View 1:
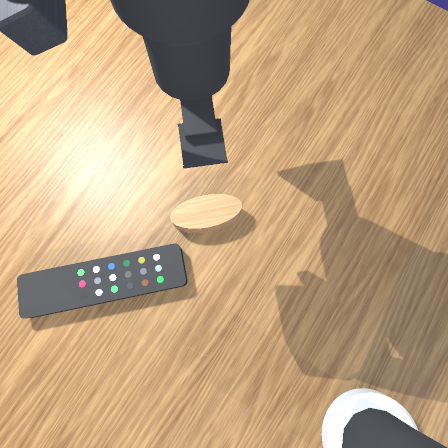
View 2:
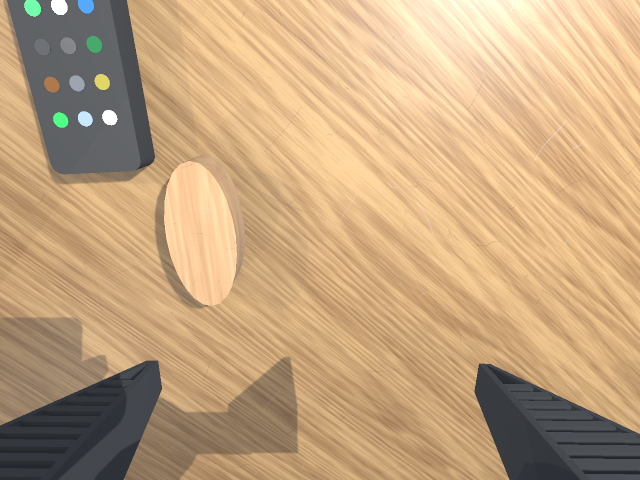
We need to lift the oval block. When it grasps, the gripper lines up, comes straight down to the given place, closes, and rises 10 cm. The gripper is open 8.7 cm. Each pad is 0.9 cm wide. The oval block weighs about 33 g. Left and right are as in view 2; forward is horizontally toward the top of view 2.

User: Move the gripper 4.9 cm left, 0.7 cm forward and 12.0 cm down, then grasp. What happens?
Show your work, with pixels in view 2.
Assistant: Open fingertips: (152, 224) and (309, 225)
Their height above the table: 0.8 cm
Way in: clear.
The fingers overlap it by 1.7 cm from their tips.
Width at the pads: 3.5 cm
Once gripped, the pads press on it head-on.
Weight: about 33 g
Center of mass: (207, 230), 0.2 cm horizontally from the middle of where it's gripped
The pads can hold that.
Answer: It's held firmly, and lifts cleanly.

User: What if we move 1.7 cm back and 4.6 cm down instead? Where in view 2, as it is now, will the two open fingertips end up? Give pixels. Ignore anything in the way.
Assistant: (209, 336) and (428, 338)

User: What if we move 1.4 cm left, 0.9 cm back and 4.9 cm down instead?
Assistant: (176, 313) and (394, 315)

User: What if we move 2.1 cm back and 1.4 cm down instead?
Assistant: (185, 401) and (452, 403)
